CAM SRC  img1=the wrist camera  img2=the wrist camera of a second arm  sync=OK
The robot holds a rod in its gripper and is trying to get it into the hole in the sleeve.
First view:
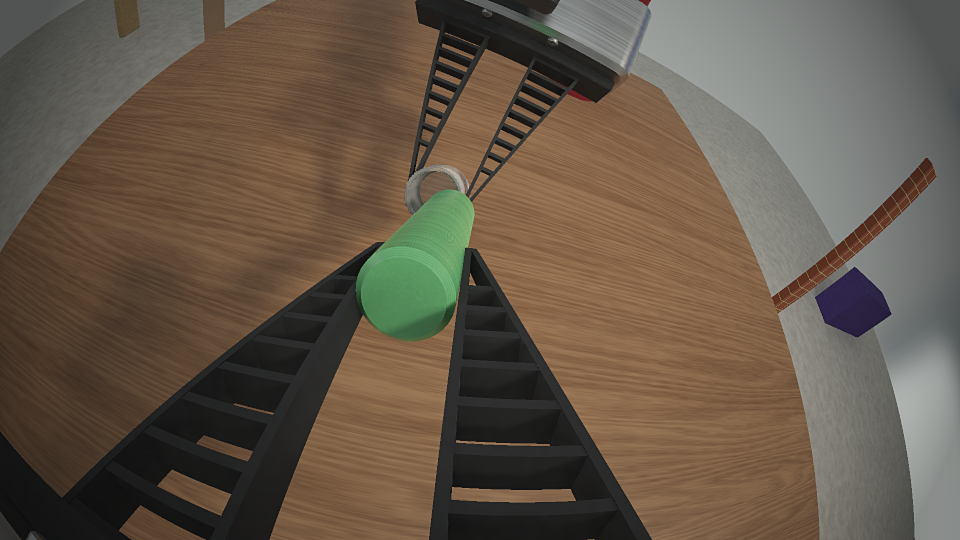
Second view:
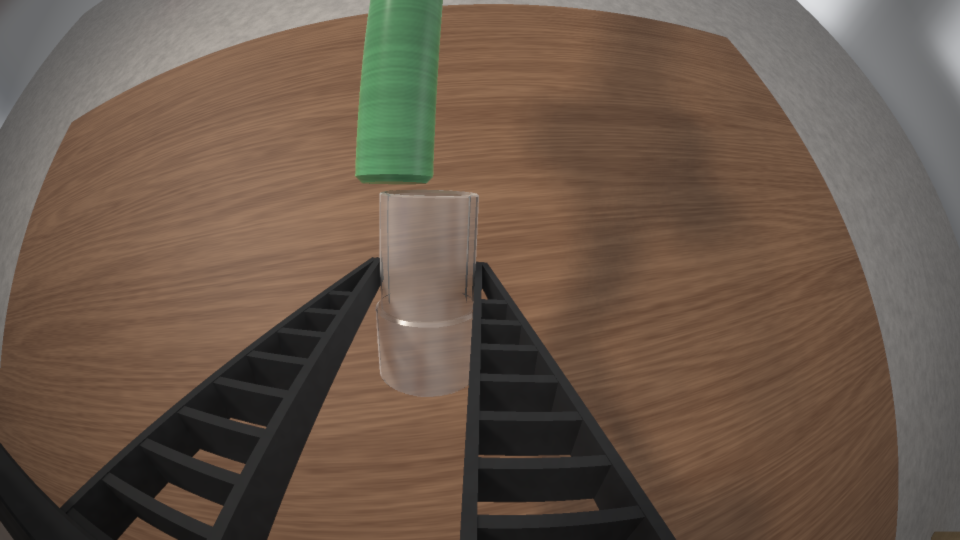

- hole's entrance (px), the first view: (432, 195)
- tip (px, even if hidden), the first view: (450, 213)
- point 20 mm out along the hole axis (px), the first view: (425, 199)
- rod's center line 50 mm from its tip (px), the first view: (431, 246)
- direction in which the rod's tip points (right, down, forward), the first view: [0.03, -0.34, 0.94]
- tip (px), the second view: (394, 183)
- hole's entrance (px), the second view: (429, 192)
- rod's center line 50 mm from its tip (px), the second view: (405, 7)
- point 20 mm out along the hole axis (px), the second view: (432, 111)
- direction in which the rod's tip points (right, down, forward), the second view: [-0.04, 0.98, 0.19]
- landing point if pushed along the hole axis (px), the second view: (393, 190)
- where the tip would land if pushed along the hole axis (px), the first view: (450, 212)
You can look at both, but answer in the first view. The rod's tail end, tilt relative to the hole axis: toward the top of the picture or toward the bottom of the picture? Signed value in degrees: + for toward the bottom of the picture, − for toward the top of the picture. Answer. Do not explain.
+5
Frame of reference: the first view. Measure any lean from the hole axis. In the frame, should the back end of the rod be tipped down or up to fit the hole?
up
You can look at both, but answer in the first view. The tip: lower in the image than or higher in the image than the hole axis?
lower
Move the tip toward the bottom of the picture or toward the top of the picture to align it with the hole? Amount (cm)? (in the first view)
up, 0.7 cm
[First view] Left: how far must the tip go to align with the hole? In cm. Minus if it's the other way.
+0.7
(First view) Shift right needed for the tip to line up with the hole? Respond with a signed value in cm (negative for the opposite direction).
-0.7
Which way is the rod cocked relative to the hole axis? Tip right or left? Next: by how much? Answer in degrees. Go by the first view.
right, 1°
